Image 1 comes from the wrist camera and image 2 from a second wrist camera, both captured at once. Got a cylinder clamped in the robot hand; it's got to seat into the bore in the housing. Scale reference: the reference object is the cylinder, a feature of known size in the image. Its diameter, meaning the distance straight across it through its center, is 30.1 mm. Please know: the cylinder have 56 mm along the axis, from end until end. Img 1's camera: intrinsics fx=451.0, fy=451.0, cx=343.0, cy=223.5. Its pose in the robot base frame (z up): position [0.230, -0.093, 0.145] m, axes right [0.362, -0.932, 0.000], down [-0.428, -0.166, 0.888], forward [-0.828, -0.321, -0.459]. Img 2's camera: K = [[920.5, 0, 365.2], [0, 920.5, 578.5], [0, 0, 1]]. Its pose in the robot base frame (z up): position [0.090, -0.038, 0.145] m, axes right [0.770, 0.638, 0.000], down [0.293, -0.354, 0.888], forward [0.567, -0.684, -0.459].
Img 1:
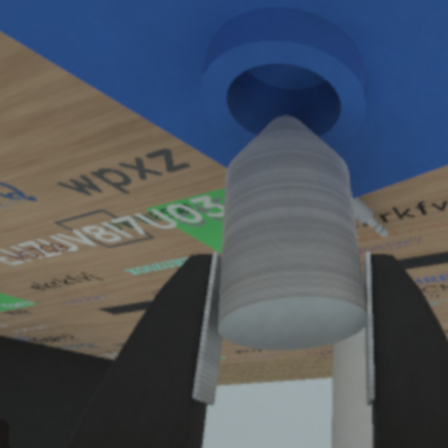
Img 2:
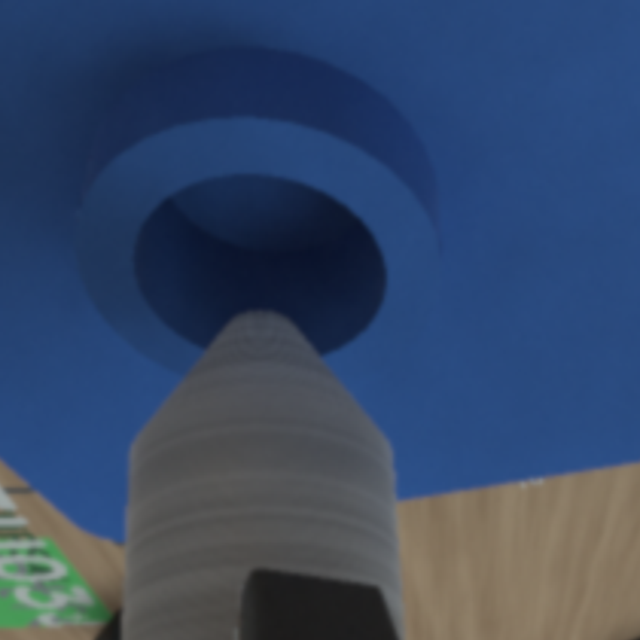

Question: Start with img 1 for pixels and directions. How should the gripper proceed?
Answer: Tilt the cylinder's rear end 5° left and 6° to the far side, pivoting on its tip. Move the cylinder 0.8 mm left and 0.7 mm to the far side. Then slide it straight in.
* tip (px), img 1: (286, 127)
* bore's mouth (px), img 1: (284, 107)
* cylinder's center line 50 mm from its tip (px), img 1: (293, 300)
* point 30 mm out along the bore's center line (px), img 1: (277, 200)
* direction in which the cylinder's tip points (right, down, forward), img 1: [-0.10, -0.84, 0.53]
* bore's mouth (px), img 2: (261, 280)
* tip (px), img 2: (261, 333)
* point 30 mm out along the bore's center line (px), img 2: (247, 480)
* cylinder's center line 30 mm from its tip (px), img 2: (264, 560)
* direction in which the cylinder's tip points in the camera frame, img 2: [-0.05, -0.94, 0.35]
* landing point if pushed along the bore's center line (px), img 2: (264, 286)
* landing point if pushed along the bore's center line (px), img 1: (287, 105)
